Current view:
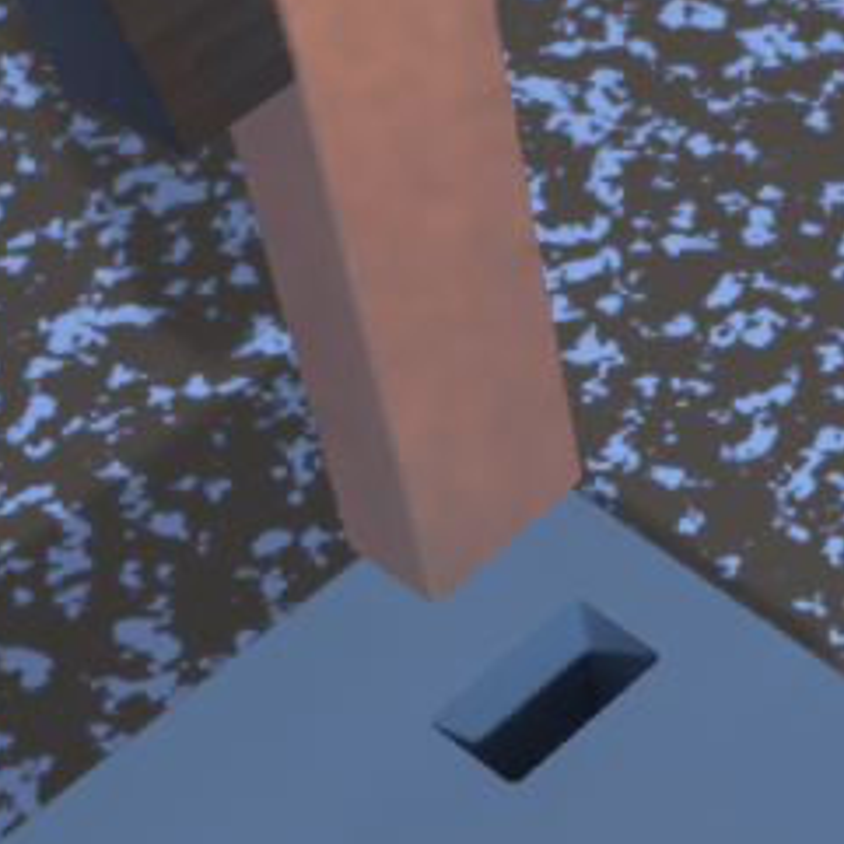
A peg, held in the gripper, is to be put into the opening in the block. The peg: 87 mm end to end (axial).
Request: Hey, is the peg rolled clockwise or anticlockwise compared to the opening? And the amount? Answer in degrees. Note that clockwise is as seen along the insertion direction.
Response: 1 deg anticlockwise
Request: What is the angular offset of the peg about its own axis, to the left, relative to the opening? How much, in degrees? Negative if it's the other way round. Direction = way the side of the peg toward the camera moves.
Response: -1
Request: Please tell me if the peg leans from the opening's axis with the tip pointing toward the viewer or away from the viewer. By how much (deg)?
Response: 1 deg away
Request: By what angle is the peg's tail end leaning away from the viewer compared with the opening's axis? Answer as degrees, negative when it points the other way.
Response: -1
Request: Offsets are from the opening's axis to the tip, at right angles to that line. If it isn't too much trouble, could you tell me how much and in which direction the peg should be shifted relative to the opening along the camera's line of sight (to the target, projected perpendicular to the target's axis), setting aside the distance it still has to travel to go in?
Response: 4.6 mm toward the camera
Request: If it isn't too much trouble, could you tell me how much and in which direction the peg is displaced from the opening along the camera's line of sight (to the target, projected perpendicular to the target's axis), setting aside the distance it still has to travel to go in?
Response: 4.6 mm away from the camera
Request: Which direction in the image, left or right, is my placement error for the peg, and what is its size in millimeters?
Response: Left, 3.2 mm
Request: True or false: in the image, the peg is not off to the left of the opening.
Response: False
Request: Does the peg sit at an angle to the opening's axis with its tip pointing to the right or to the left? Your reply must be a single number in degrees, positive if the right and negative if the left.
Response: 0
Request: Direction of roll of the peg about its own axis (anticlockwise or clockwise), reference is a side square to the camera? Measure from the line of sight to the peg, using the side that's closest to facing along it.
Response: Anticlockwise
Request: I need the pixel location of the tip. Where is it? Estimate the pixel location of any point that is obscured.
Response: (467, 514)
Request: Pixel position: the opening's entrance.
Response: (546, 688)
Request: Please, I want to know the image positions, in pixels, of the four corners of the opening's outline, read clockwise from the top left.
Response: (426, 721), (576, 595), (663, 656), (514, 787)
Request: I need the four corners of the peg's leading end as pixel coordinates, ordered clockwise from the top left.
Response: (357, 547), (498, 430), (576, 481), (435, 602)
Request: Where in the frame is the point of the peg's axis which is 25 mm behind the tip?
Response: (419, 308)
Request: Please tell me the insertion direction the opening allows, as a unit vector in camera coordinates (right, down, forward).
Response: [-0.04, 0.67, 0.74]
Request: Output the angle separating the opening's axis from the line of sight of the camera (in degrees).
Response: 37
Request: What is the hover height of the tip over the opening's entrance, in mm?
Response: 19.4
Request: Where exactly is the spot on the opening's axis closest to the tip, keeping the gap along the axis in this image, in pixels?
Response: (516, 547)
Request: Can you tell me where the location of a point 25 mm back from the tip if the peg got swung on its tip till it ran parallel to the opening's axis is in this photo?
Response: (419, 304)
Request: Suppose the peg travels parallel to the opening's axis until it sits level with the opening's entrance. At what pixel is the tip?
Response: (500, 656)
